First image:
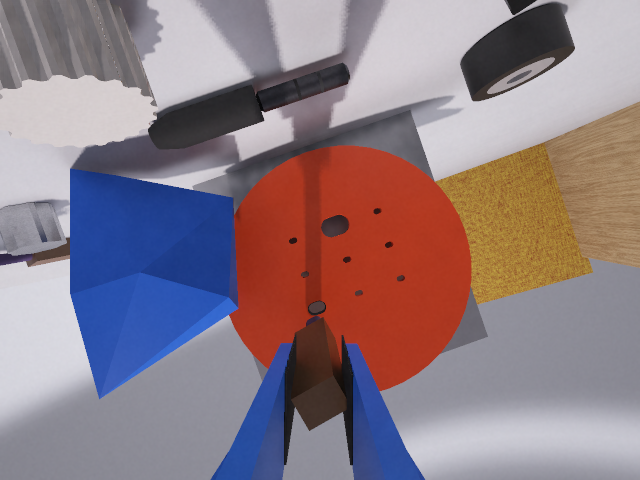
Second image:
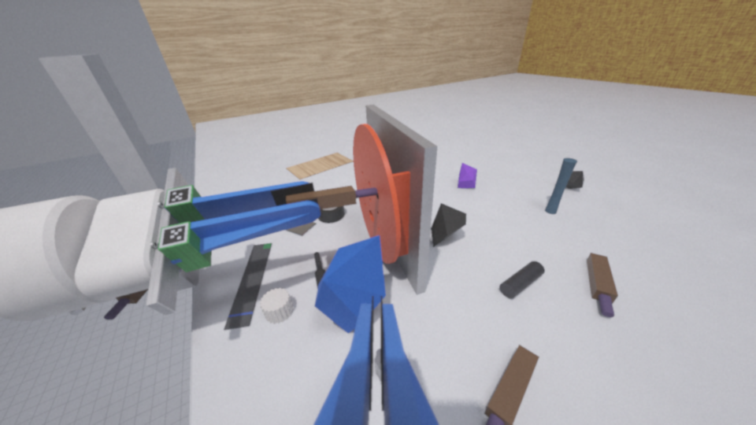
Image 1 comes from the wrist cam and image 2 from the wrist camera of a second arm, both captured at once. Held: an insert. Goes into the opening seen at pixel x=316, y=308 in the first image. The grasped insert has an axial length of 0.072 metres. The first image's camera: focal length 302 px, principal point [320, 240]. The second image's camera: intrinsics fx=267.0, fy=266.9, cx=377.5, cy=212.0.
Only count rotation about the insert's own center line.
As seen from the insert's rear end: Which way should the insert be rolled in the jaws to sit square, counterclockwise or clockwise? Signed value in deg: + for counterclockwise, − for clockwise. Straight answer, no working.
-29
